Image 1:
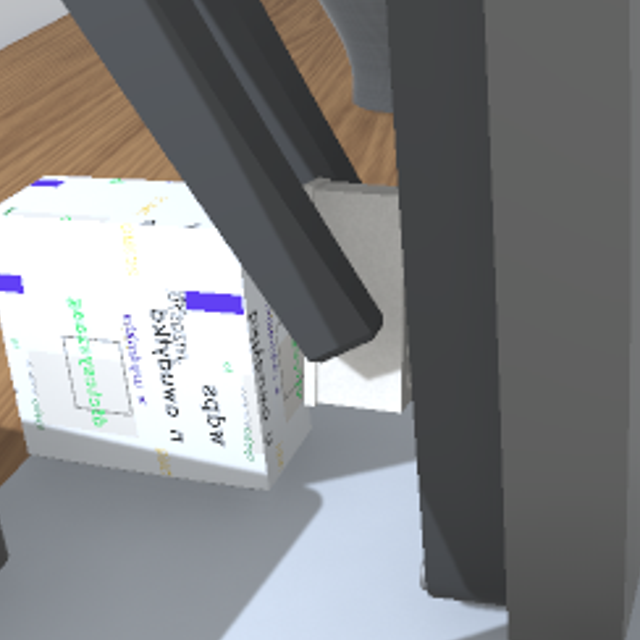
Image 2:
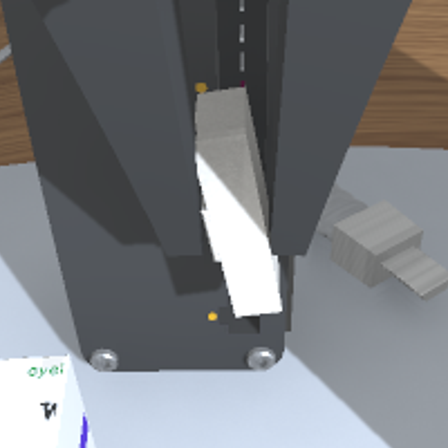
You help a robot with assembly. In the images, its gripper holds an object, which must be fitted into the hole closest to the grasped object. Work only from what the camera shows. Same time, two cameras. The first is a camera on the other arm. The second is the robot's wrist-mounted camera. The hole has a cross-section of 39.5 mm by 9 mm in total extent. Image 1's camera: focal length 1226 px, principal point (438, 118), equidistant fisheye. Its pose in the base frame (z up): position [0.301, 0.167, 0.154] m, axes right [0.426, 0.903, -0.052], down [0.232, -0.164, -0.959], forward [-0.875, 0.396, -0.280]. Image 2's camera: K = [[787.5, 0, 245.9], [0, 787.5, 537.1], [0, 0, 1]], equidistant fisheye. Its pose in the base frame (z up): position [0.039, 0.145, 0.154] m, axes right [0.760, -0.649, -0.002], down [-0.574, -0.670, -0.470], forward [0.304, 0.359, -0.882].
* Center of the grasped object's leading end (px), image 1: (410, 301)
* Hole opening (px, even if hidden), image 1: (417, 203)
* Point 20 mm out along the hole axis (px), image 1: (307, 197)
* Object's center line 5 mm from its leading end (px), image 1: (383, 298)
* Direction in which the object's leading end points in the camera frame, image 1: [0.96, 0.05, -0.26]
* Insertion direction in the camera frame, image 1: [0.96, 0.03, -0.27]
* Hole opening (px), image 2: (242, 86)
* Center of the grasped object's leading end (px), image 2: (240, 175)
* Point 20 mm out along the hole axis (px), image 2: (241, 145)
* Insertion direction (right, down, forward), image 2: [0.00, -0.88, 0.47]
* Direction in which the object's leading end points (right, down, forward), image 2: [0.00, -0.87, 0.49]
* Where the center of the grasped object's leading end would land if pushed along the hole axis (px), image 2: (241, 168)
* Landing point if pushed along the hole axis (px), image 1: (423, 302)
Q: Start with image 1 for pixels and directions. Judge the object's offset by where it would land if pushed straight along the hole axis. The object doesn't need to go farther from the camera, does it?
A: No, it doesn't.
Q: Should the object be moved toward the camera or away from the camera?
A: toward the camera
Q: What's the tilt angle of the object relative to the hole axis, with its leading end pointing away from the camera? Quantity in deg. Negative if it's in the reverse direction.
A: 1
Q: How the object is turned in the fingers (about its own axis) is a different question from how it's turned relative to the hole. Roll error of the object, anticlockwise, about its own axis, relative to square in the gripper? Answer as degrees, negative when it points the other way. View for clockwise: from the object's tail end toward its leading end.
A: 10
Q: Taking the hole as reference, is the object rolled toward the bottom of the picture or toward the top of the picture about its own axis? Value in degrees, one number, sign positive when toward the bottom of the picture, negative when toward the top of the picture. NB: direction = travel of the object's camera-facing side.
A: -10
